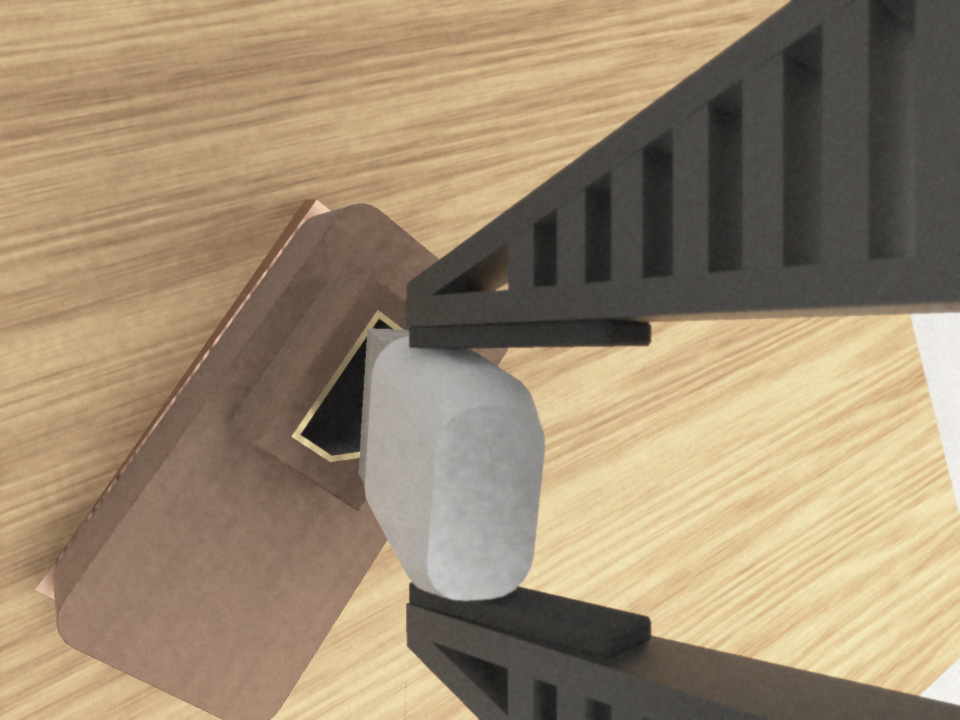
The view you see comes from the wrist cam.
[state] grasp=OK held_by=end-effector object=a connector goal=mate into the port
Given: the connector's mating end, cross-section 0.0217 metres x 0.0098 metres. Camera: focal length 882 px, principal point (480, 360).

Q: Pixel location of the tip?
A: (395, 401)
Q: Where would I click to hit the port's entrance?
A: (365, 393)
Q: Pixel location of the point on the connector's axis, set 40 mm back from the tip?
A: (479, 497)
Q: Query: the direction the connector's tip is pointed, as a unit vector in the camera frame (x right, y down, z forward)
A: [-0.31, -0.21, 0.93]
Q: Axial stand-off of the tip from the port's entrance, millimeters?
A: 13.1 mm
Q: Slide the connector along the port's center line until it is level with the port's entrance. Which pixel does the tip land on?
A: (365, 393)
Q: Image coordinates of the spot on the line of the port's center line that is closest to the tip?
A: (395, 401)
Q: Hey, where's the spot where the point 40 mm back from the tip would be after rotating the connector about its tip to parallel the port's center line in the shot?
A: (534, 440)
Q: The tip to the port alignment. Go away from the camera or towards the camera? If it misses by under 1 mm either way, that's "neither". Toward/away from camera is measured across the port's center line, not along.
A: neither
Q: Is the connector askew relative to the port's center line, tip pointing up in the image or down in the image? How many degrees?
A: up, 10 deg
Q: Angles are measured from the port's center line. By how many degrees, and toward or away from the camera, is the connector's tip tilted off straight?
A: 6 degrees, away from the camera.
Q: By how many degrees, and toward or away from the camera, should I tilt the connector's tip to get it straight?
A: 6 degrees, toward the camera.
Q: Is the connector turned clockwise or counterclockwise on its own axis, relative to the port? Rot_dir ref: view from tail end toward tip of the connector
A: counterclockwise
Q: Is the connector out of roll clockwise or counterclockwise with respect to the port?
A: counterclockwise
